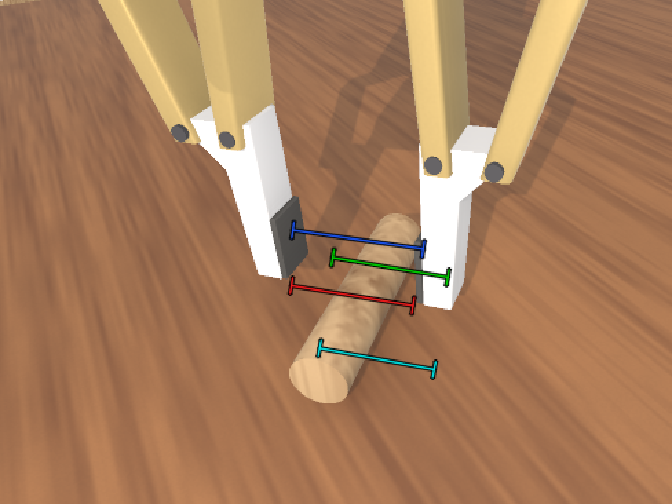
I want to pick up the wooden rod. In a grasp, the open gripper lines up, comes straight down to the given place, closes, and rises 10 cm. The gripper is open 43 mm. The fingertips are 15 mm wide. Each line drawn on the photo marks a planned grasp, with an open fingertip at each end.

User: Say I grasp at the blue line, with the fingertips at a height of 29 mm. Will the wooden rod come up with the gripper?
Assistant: No.
